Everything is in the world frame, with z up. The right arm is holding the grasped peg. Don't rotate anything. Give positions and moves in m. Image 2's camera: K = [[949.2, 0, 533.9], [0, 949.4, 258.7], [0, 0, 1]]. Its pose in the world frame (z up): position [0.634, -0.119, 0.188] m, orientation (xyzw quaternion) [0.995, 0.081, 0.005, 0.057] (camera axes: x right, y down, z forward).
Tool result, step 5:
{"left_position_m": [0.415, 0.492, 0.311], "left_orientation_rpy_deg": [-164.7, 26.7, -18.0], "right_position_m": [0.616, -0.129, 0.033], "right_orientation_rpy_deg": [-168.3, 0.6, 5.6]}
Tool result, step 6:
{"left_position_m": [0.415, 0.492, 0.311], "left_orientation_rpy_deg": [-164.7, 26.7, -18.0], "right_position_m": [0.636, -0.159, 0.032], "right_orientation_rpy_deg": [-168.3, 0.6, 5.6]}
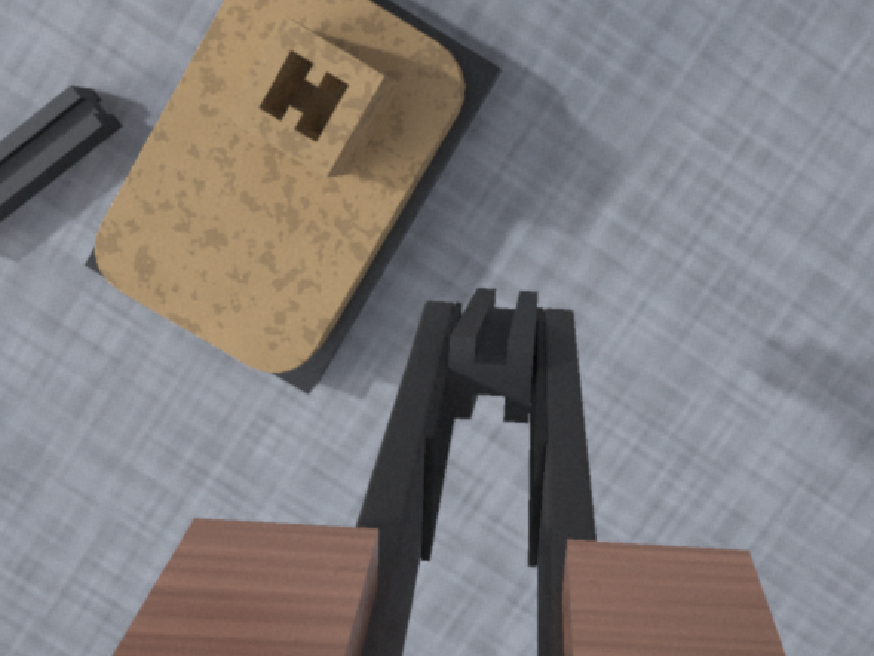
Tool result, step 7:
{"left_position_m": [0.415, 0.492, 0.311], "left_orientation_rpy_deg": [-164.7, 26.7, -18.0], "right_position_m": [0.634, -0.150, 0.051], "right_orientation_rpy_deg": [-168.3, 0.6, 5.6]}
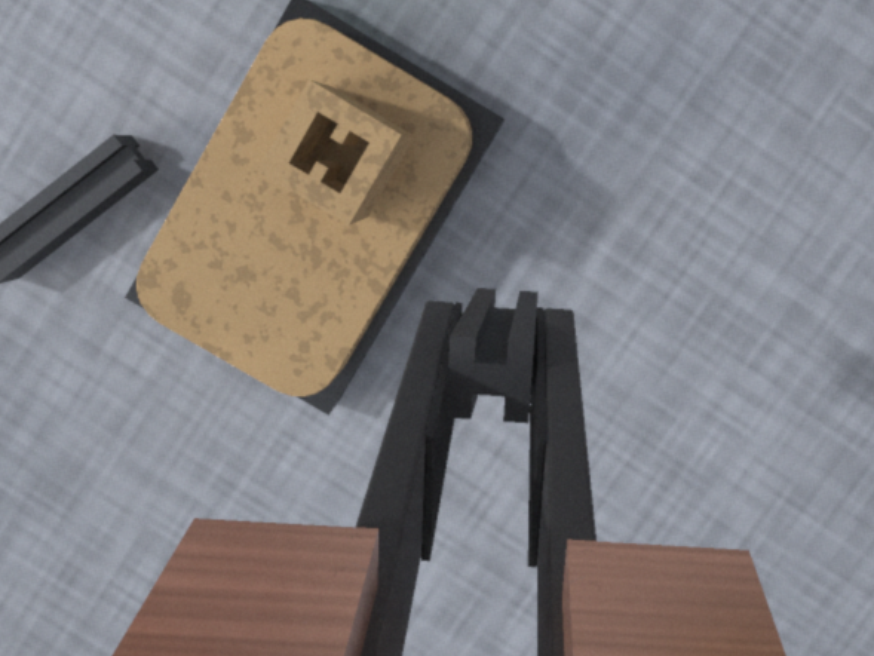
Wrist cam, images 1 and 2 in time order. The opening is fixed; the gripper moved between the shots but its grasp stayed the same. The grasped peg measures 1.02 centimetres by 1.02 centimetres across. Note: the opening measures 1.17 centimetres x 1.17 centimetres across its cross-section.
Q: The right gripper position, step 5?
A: [0.616, -0.129, 0.033]
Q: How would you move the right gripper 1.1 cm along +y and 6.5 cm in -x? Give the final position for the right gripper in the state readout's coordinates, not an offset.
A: [0.569, -0.139, 0.051]
